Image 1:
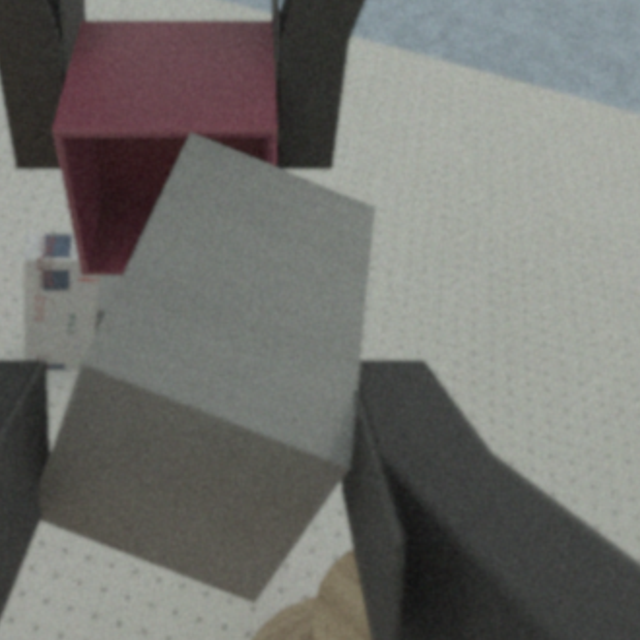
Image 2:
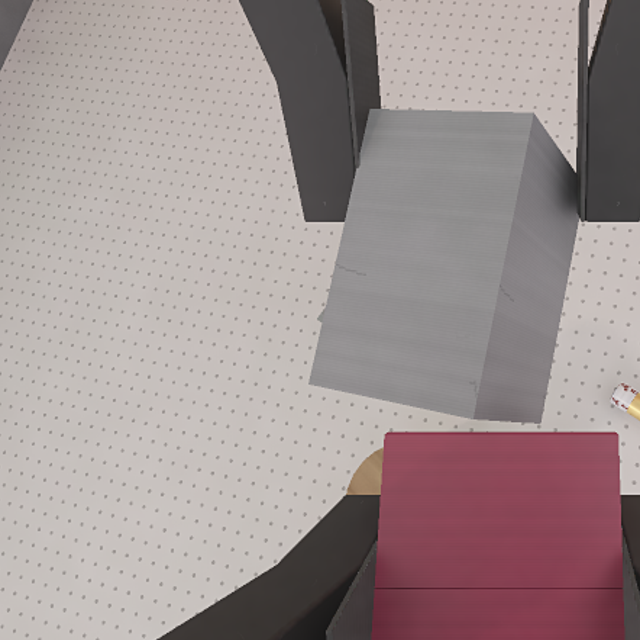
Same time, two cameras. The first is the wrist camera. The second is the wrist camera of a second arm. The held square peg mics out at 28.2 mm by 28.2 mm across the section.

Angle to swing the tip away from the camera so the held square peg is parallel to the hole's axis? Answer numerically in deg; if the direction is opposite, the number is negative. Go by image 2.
-10
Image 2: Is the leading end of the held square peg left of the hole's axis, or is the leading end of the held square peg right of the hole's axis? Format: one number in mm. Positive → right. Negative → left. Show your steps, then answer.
Tip at (433, 405), hole at (508, 442)
Gap along the axis ≈ 6.0 mm
Pushed straight in, it lands at (432, 442)
Its miss has a component of 75.9 px left
Scale that way ≈ 6.19 px/mm
Offset = 75.9 / 6.19 = 12.3 mm
=> -12.3
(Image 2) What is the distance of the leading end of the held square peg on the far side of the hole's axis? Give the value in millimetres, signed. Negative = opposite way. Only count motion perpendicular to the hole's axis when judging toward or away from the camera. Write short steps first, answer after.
Image 2: tip at (433, 405), hole at (508, 442)
Image 1: tip at (250, 240), hole at (171, 210)
Let g be the gap along the axis, d the offset away from image 2's camera, and s the offset to the right in image 2
s ≈ -12.3 mm
In image 2 it looks 5.9 mm out along the axis: 1.0 g - 0.09 d - 0.01 s = 5.9
In image 1 it looks 3.5 mm out along the axis: 0.72 g + 0.68 d + 0.16 s = 3.5
Solving: g = 5.9 mm, d = 1.8 mm
=> 1.8
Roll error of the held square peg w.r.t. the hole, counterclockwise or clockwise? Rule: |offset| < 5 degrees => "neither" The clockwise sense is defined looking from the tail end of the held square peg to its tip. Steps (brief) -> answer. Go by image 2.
Across its tip, its midline runs from (363, 390) to (511, 421)
Matched to the hole, that would run from (350, 389) to (517, 421)
So it's rolled about 18° clockwise
=> Clockwise
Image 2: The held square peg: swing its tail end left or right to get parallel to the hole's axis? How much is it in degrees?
10 degrees left
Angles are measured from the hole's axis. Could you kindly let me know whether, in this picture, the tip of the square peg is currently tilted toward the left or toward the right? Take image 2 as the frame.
The tip is tilted toward the left.
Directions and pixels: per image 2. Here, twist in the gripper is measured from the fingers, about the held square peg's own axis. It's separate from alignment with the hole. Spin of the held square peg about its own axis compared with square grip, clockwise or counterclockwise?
Clockwise
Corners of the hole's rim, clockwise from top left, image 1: (62, 137), (267, 137), (264, 272), (87, 272)
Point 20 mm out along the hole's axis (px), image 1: (161, 313)
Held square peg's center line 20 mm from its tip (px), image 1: (223, 333)
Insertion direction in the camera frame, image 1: [0.00, -0.66, 0.75]
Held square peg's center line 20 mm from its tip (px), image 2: (457, 288)
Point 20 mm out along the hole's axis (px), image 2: (509, 323)
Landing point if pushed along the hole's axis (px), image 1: (250, 211)
